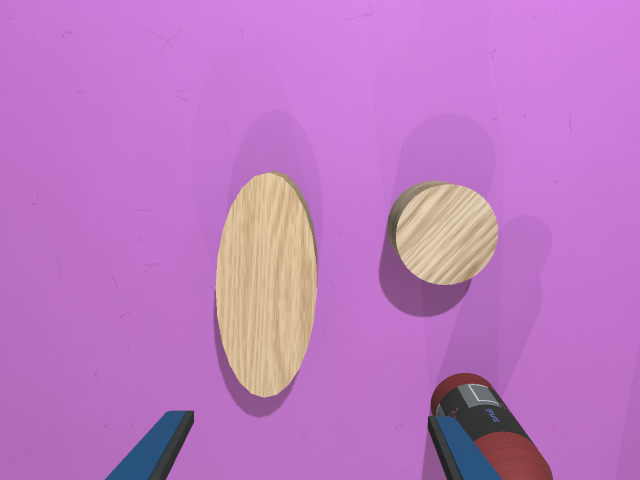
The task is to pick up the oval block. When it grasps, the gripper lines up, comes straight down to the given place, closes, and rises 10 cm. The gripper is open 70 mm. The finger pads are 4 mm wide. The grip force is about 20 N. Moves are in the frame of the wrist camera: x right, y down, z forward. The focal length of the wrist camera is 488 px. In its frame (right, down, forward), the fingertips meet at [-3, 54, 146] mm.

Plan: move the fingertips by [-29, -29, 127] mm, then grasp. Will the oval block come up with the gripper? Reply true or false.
true

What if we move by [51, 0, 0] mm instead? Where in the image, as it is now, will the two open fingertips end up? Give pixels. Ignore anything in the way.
[364, 415] and [598, 421]
